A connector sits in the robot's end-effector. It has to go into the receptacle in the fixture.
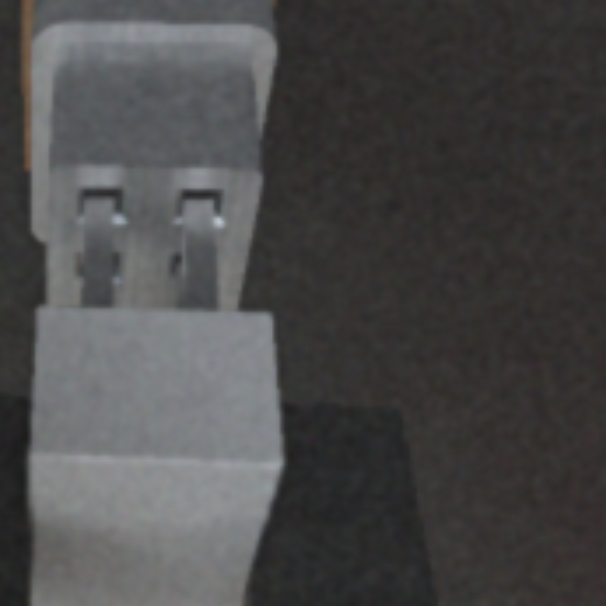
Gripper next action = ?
It's lined up and straight, so slide it straight in.
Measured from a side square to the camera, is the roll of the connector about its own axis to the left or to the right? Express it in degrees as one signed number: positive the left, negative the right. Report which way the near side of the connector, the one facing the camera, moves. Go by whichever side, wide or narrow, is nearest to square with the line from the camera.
-4
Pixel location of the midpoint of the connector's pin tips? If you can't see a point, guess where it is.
[141, 272]
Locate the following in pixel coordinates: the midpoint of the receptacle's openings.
[145, 269]
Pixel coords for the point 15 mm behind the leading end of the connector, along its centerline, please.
[142, 415]
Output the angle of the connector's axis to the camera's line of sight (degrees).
50
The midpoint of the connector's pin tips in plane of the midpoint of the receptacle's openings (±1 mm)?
yes
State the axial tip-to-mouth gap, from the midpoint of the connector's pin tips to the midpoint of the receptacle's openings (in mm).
0.2
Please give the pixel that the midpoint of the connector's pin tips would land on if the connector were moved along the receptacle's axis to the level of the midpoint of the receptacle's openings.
[141, 270]
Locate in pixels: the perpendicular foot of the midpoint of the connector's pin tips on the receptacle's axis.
[145, 271]
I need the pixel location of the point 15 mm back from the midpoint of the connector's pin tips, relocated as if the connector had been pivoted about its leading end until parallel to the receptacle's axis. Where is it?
[143, 415]
